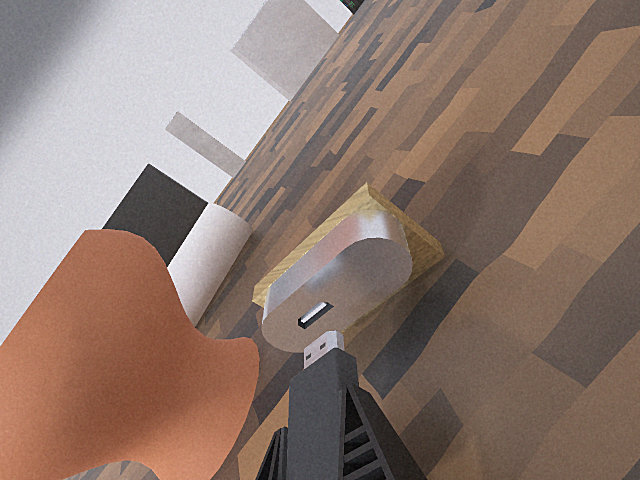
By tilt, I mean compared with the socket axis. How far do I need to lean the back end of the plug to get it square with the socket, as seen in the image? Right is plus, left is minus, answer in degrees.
-2°
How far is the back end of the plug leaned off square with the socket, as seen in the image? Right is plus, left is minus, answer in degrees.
2°
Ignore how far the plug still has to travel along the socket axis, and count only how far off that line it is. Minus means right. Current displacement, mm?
-2.3 mm
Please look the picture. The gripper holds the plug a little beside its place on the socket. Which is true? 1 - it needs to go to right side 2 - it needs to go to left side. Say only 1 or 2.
2
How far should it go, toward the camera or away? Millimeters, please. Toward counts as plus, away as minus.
-2.7 mm
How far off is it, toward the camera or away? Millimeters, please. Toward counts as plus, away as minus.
+2.7 mm
